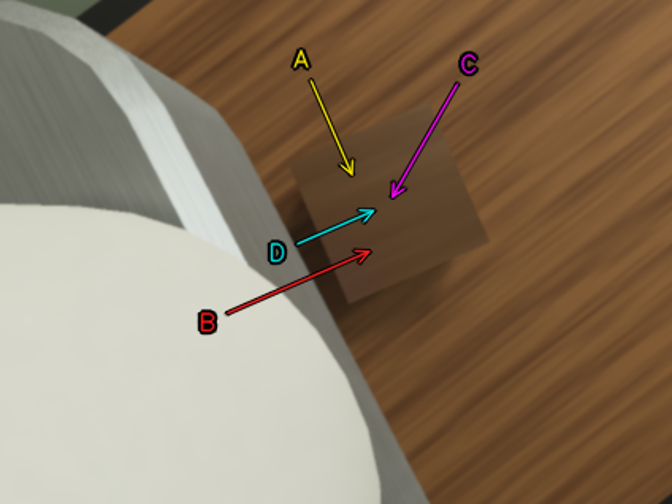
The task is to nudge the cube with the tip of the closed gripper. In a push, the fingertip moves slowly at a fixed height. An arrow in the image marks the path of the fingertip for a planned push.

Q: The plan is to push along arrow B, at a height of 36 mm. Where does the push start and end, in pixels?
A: From (227, 313) to (368, 251)

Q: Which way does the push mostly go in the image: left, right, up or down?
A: right

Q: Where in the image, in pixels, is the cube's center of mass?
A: (388, 204)

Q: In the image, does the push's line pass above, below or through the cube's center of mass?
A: Below it

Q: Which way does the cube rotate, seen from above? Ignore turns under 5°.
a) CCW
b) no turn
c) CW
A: a
